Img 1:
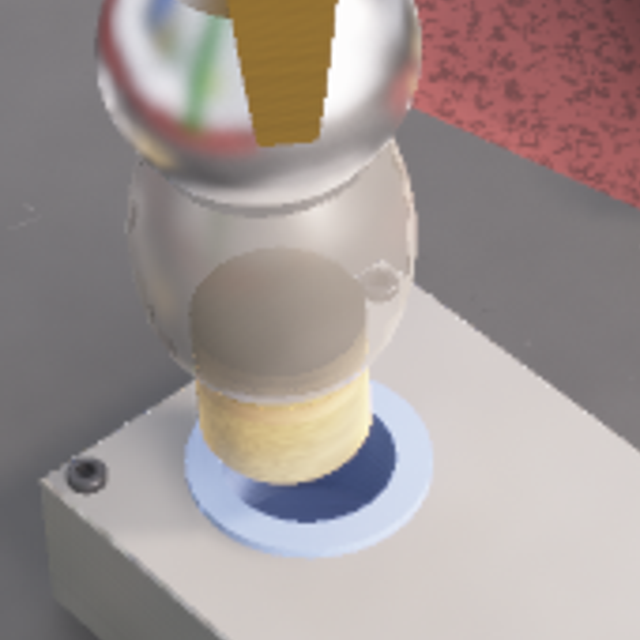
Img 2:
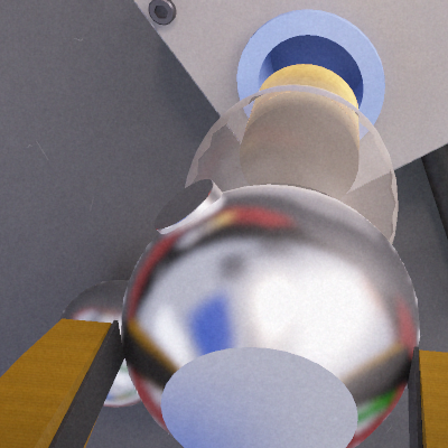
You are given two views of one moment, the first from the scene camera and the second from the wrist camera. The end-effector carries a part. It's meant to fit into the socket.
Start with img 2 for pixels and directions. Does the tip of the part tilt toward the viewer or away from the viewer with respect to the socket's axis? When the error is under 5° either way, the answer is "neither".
neither

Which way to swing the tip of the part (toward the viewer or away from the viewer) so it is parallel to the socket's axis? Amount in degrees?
Away, 0.6°

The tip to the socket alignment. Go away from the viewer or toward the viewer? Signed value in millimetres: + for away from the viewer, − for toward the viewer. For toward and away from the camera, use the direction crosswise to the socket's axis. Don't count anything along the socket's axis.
-3

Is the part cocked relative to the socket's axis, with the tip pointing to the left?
Yes
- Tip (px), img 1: (285, 421)
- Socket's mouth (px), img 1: (308, 456)
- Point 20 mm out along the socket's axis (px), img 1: (304, 369)
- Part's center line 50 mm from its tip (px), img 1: (269, 200)
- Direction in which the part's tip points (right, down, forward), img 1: [0.08, 0.75, 0.66]
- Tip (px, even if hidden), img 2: (306, 113)
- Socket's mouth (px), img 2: (310, 88)
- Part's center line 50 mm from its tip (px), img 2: (290, 220)
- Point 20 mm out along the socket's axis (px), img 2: (302, 119)
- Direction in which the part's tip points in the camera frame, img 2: [0.01, -0.62, 0.79]
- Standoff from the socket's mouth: 9 mm
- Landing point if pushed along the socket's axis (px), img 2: (310, 100)
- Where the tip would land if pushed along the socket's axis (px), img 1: (287, 458)

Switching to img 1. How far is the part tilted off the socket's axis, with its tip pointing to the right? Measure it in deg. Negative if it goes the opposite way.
+0.9

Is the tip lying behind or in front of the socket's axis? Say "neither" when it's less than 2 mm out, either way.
neither
